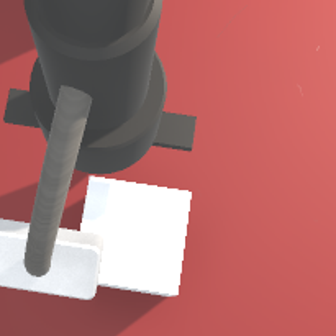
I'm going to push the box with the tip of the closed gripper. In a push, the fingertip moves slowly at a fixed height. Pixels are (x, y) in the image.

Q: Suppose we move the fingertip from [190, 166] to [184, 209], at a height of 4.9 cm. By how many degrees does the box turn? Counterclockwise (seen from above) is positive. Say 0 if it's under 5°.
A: -12
